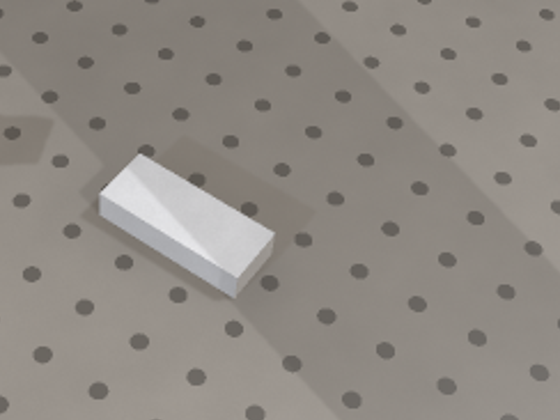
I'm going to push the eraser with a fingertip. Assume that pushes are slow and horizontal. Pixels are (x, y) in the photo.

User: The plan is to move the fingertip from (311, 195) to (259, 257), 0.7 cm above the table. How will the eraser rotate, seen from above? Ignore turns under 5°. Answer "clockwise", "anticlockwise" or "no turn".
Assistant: clockwise
